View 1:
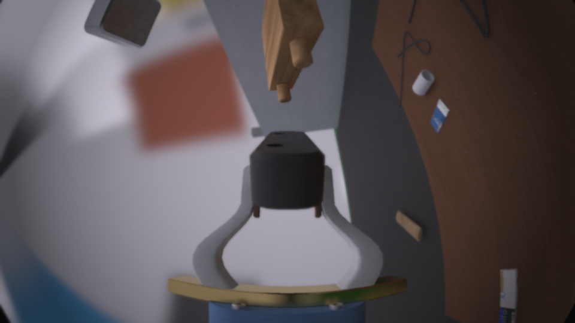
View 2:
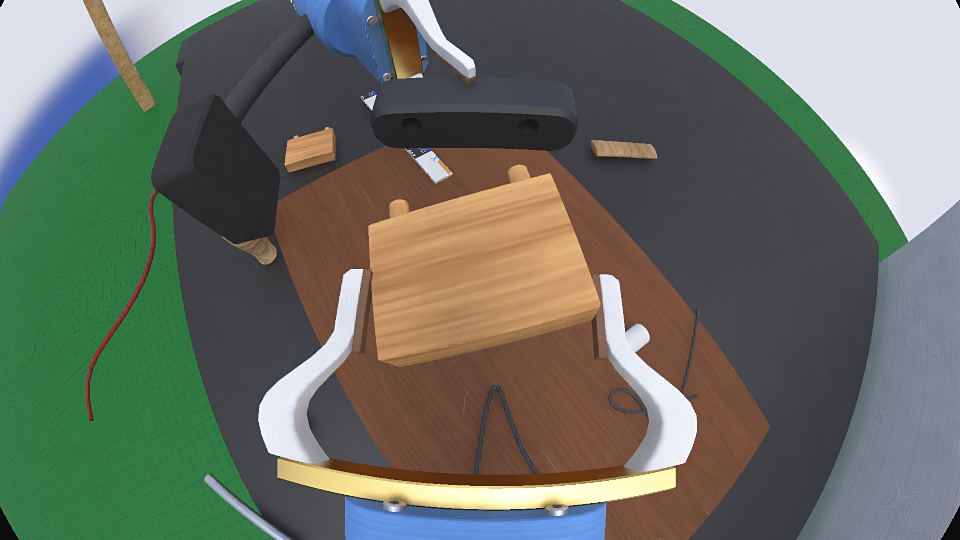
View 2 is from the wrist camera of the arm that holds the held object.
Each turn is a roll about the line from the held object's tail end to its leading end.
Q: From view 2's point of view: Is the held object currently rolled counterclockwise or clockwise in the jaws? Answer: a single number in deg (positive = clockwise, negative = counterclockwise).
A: -11
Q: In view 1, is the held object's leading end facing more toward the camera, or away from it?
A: Toward
